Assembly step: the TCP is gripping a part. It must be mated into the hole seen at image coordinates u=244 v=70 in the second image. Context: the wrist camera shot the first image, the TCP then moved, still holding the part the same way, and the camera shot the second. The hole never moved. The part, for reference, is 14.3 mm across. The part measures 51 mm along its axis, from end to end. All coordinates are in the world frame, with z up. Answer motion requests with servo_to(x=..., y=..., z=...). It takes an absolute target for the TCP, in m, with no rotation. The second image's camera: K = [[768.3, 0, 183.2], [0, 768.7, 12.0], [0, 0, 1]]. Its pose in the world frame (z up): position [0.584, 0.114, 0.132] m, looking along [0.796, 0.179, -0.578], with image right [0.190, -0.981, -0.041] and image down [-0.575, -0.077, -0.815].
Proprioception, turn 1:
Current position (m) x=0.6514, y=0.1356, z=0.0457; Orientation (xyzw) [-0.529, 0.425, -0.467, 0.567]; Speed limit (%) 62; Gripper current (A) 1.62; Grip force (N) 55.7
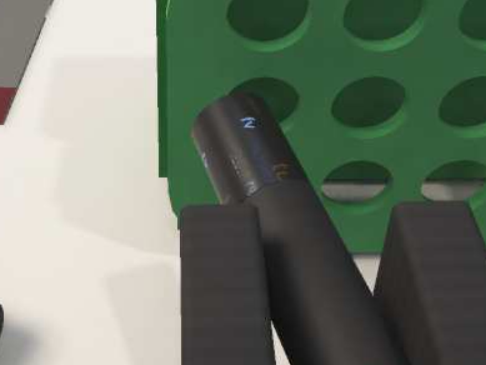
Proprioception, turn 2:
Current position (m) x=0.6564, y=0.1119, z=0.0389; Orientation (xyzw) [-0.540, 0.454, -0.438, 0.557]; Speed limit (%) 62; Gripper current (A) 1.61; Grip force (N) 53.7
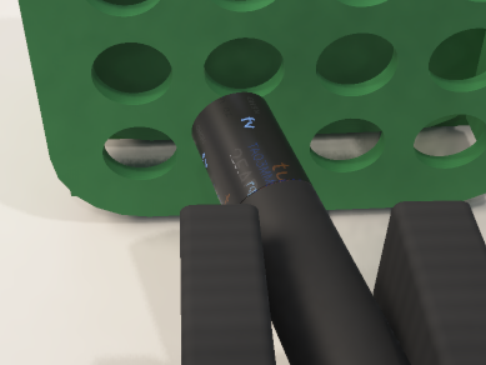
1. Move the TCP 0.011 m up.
servo_to(x=0.6564, y=0.1119, z=0.0499)

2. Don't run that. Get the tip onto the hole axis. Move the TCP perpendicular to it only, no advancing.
servo_to(x=0.6571, y=0.1087, z=0.0414)

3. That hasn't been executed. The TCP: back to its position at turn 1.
servo_to(x=0.6514, y=0.1356, z=0.0457)
